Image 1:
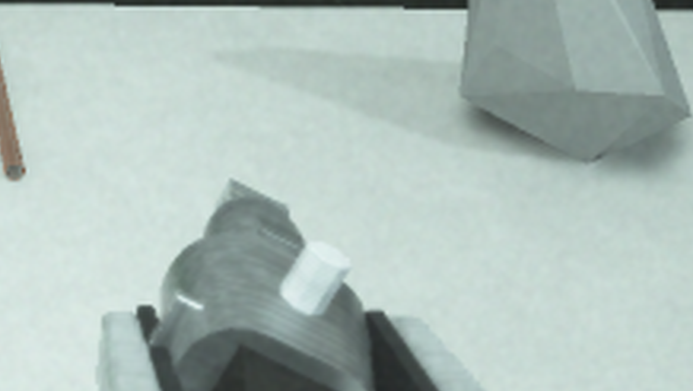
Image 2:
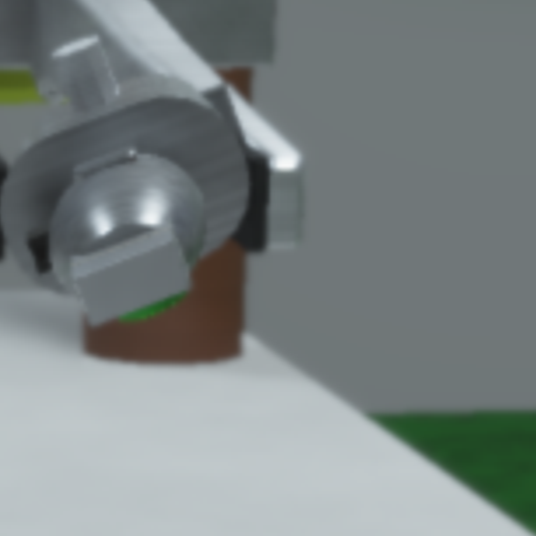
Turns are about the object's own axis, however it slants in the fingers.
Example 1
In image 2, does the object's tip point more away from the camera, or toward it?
Toward

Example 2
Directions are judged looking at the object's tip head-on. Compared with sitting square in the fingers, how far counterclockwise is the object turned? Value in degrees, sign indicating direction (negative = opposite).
23

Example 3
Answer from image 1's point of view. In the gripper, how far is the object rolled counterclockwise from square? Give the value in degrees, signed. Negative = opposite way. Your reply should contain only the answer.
-23

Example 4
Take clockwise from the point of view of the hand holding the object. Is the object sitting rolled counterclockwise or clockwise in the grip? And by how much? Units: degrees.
23° clockwise
